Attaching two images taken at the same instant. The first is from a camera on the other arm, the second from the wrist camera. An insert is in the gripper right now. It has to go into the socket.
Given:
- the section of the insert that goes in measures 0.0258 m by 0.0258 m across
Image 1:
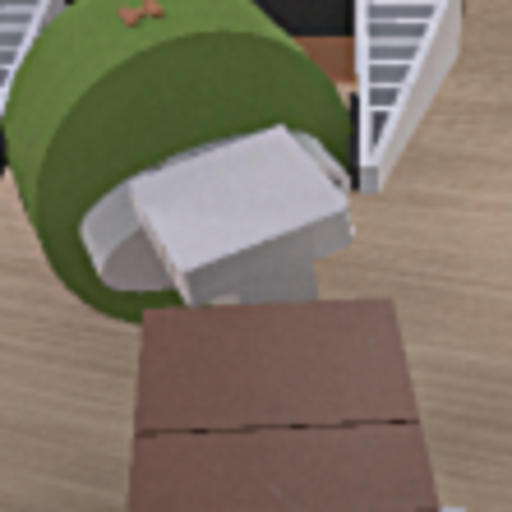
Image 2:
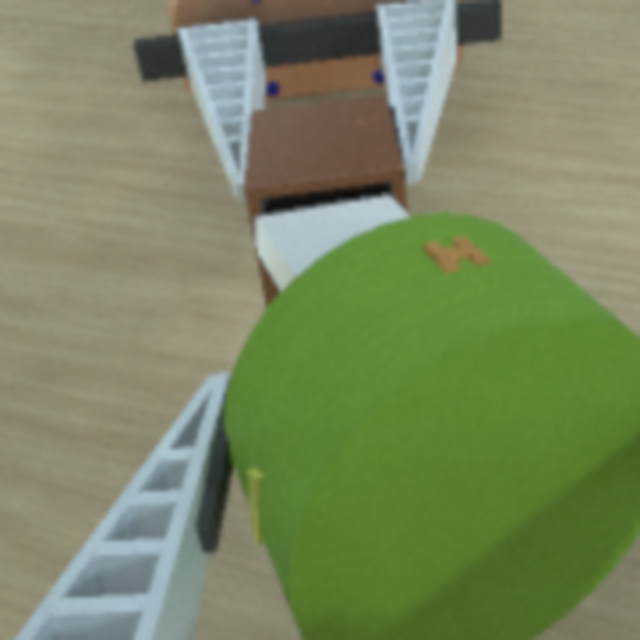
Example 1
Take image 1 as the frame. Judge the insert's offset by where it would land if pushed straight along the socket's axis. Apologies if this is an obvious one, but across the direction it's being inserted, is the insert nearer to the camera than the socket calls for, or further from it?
nearer
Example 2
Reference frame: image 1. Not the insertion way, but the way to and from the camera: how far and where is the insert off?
5 mm too close to the camera
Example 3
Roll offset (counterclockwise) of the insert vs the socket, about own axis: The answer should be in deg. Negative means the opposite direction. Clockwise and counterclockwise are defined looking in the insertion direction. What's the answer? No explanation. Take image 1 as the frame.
-9
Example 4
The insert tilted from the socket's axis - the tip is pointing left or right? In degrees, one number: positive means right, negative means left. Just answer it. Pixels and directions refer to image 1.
19
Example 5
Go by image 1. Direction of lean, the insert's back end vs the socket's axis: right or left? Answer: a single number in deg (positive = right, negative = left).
-19
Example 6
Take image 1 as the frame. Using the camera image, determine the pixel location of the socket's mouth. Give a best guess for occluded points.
(271, 395)
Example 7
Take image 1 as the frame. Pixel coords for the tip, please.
(281, 307)
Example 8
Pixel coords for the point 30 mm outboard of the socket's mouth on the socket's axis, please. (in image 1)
(262, 268)
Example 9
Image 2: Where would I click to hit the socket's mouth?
(333, 245)
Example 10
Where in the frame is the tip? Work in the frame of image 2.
(321, 264)
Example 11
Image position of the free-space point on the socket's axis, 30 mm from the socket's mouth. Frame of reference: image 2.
(341, 340)
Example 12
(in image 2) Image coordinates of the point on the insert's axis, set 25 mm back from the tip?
(376, 340)
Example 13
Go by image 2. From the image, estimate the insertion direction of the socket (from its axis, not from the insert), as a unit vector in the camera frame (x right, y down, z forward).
[-0.08, -0.42, 0.90]
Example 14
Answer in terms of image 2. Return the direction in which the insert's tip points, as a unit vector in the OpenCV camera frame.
[-0.40, -0.35, 0.85]
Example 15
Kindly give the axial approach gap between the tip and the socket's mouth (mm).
13
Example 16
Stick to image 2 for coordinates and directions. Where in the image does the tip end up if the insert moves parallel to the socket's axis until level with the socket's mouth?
(319, 226)
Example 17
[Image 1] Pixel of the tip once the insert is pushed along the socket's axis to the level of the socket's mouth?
(286, 367)
